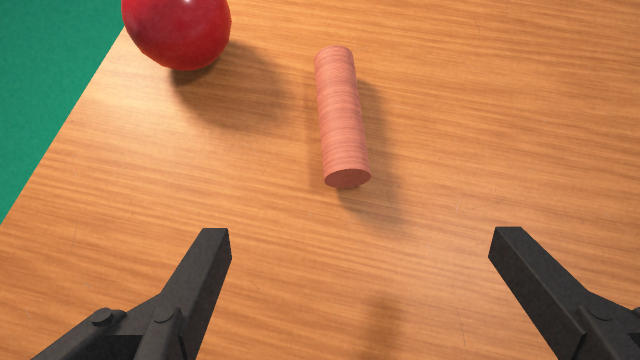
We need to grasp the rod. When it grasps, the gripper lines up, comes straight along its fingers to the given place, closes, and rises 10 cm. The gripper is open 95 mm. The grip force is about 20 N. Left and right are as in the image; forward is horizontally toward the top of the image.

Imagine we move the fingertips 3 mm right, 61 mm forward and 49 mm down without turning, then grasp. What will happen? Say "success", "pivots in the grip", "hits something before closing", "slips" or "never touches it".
success

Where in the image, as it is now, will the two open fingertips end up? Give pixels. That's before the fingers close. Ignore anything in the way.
(267, 159) and (435, 158)

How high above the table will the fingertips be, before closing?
21 mm
